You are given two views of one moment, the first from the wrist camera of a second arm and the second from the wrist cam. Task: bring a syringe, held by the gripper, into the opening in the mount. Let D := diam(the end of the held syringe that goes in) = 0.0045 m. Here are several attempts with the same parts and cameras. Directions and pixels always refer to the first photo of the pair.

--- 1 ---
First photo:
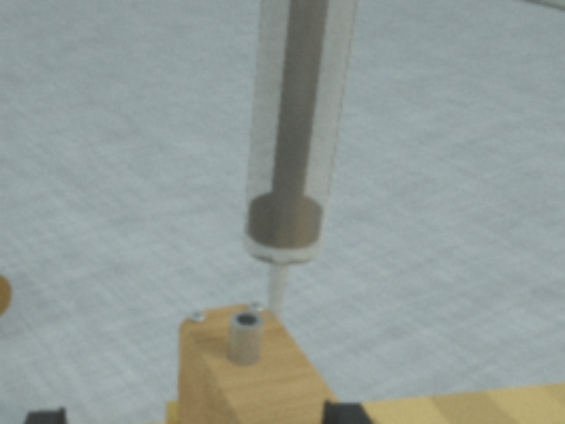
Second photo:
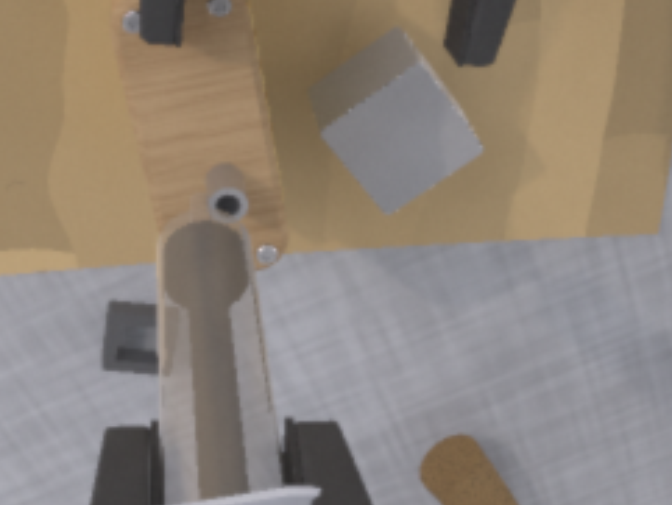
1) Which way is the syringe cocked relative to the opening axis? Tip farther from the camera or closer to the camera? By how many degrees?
0°
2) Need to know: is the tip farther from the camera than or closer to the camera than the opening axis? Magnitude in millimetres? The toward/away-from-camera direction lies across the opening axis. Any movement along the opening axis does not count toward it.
closer, 1.0 mm
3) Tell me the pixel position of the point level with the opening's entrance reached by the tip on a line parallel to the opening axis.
(272, 324)

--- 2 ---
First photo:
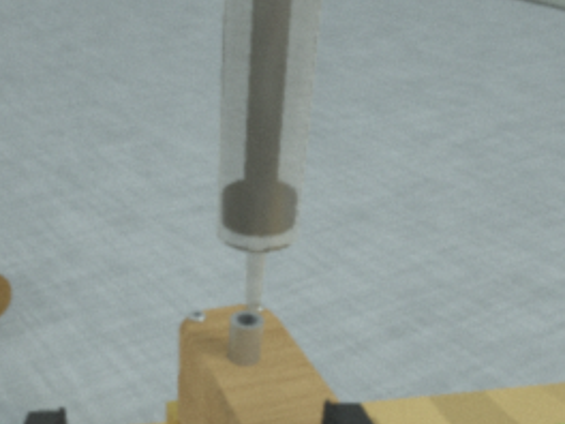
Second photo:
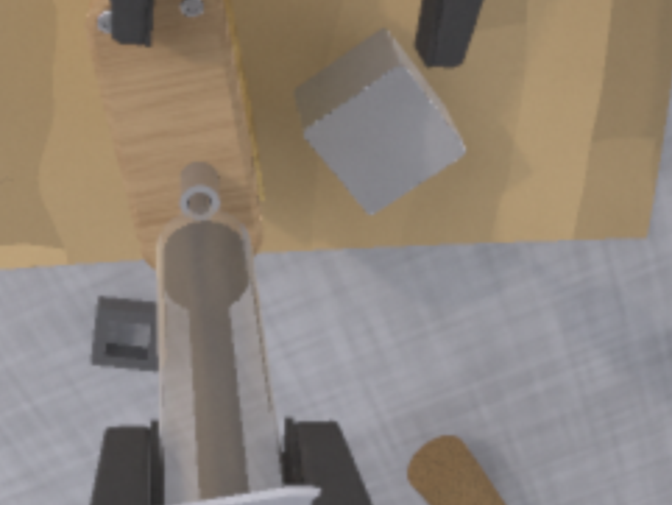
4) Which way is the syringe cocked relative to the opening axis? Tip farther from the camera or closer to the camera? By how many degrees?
0°
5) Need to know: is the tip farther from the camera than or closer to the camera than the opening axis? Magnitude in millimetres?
closer, 3.9 mm
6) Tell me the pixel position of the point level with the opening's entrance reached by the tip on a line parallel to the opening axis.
(250, 328)
